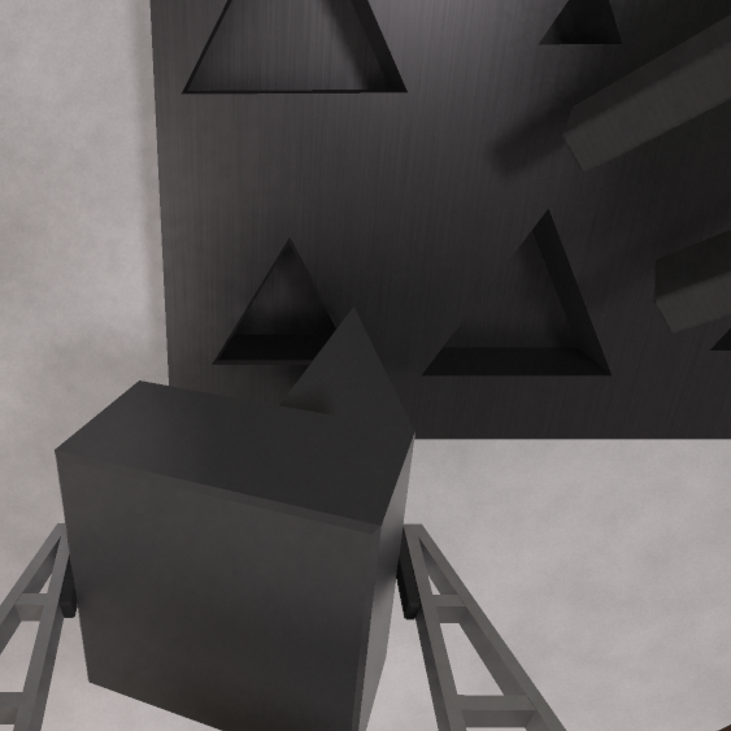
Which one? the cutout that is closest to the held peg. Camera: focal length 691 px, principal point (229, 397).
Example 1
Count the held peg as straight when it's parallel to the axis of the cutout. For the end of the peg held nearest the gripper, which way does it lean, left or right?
left
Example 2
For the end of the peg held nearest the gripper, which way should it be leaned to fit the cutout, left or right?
right
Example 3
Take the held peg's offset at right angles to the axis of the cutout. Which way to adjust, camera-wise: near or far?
Near.
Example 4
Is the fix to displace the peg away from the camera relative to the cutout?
No
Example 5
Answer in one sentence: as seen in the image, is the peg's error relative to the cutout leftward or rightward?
Its error is rightward.
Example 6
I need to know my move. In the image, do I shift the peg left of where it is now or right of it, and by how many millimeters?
Left of it, 12.8 mm
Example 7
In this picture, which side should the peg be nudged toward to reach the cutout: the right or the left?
It should be nudged toward the left.
